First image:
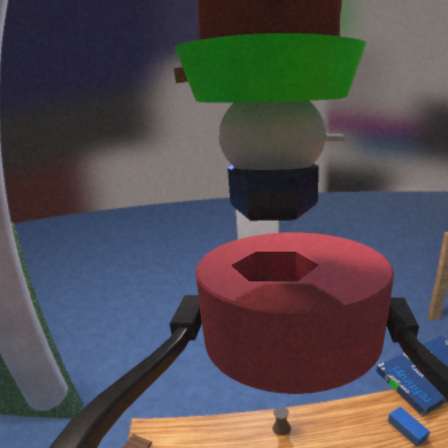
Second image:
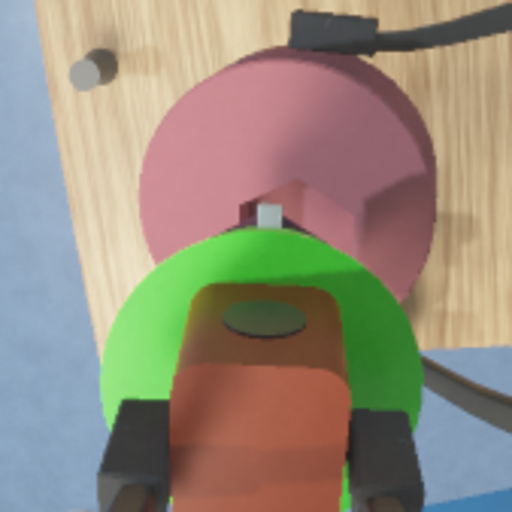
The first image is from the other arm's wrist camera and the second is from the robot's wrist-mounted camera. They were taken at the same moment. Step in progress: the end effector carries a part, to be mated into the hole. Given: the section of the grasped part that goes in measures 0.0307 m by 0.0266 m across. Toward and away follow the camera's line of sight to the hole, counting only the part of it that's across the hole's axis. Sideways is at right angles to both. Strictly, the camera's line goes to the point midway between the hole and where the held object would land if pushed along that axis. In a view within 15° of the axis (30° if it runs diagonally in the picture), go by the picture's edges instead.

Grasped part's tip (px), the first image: (274,205)
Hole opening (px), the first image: (274,265)
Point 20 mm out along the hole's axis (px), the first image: (274,211)
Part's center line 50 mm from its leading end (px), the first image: (270,59)
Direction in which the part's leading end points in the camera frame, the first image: [0.00, 0.83, 0.55]
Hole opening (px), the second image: (294,242)
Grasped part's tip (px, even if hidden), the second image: (267,271)
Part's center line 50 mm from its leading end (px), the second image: (262,378)
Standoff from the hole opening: 21.7 mm
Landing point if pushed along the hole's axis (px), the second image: (284,241)
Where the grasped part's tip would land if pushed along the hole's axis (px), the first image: (274,262)
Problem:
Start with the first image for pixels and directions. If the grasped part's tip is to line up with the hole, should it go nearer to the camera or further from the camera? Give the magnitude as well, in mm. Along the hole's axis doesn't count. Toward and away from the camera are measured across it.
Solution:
Nearer, 2.6 mm
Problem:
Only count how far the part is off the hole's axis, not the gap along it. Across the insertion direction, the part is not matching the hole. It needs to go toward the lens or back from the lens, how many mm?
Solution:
Toward the lens, 2.6 mm.
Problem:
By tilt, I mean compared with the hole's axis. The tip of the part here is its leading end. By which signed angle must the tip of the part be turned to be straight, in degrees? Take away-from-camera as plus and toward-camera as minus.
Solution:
-10°
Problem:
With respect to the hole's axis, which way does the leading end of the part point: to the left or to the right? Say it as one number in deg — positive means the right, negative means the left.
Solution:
+1
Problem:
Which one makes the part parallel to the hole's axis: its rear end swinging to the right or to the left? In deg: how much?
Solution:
Right, 1°
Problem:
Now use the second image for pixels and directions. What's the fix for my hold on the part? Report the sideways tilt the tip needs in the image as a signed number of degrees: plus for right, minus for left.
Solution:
9°
